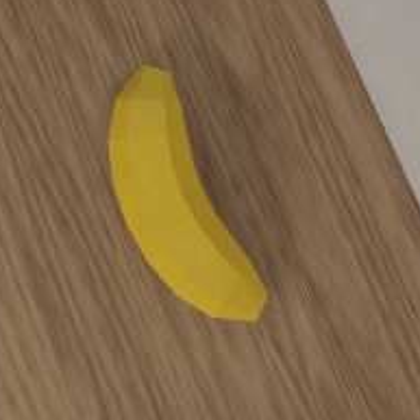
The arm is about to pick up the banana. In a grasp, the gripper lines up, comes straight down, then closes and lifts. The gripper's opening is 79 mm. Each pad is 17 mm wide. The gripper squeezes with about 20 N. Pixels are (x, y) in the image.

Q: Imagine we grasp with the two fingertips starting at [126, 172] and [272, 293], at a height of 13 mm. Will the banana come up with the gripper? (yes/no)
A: no
